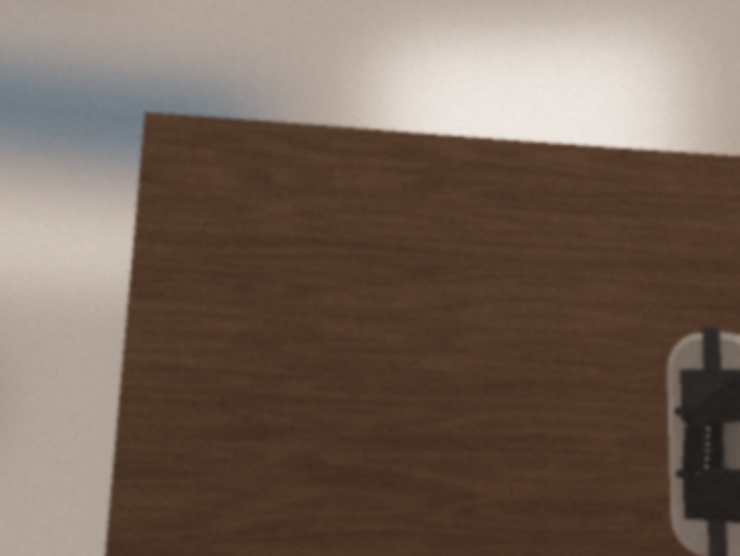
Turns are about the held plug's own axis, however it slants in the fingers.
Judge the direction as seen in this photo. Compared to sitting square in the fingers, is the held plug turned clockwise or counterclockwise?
clockwise

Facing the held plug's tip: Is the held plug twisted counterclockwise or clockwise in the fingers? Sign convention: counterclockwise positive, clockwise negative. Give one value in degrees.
-6
